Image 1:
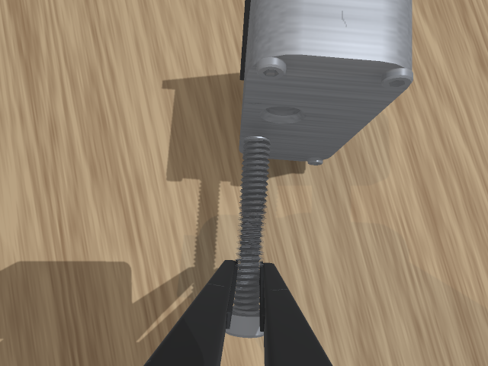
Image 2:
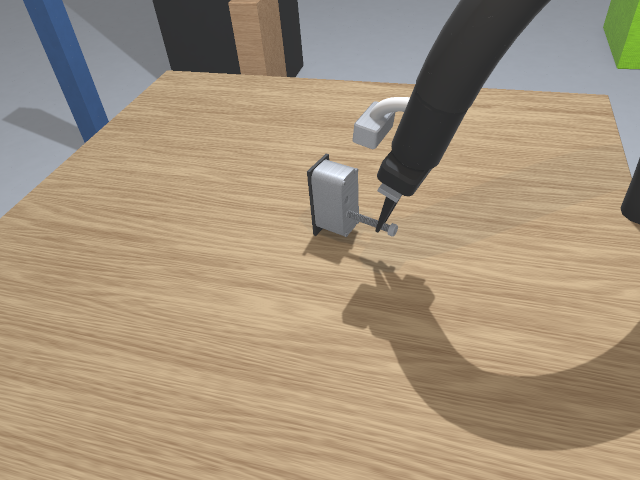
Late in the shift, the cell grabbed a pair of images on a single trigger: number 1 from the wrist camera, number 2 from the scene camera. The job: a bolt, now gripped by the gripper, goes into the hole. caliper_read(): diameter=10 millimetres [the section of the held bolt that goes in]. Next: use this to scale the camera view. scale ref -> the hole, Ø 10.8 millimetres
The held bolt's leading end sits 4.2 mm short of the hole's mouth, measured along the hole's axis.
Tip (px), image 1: (257, 139)
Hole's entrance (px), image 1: (282, 115)
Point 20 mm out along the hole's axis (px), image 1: (279, 176)
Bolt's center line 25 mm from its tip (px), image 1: (252, 209)
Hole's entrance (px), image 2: (347, 200)
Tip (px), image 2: (347, 213)
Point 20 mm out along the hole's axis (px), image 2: (361, 205)
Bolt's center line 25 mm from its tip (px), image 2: (365, 219)
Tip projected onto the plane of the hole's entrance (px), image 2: (344, 212)
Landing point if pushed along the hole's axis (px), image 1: (258, 128)

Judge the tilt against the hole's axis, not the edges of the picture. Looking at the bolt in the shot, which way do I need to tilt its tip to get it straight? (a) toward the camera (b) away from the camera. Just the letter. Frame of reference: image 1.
b

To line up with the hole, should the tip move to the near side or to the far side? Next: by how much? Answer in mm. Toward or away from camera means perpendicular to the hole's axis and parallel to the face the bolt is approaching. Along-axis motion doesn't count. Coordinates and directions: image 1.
13 mm to the near side

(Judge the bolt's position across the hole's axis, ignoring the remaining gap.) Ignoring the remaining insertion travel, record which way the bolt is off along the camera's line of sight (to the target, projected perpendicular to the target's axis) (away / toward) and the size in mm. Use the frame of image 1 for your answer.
Away, 13 mm

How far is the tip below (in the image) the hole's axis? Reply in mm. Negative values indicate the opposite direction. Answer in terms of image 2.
15

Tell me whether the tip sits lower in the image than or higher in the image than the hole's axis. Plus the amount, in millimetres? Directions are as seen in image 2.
15 mm lower
